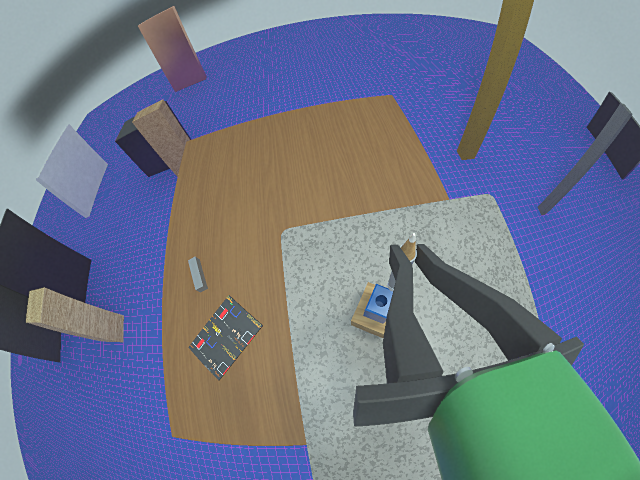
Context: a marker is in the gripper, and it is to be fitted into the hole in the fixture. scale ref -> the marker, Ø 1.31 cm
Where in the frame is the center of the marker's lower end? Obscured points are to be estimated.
[394, 285]
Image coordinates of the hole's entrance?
[381, 300]
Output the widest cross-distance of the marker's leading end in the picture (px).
11
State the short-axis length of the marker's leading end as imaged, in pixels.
11
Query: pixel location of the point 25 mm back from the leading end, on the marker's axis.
[397, 278]
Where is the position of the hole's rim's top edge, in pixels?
[380, 294]
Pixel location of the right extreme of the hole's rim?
[387, 300]
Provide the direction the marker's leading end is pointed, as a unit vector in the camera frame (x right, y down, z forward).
[0.17, 0.42, 0.89]
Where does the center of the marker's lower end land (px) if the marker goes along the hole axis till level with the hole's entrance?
[386, 297]
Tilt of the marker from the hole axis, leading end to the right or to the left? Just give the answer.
Right
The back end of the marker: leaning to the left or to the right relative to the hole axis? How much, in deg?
3 degrees left
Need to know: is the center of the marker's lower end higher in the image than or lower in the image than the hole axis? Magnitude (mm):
4 mm higher
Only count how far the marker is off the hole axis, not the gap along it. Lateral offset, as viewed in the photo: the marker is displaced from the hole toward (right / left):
Right
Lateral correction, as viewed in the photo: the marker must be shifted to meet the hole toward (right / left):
Left
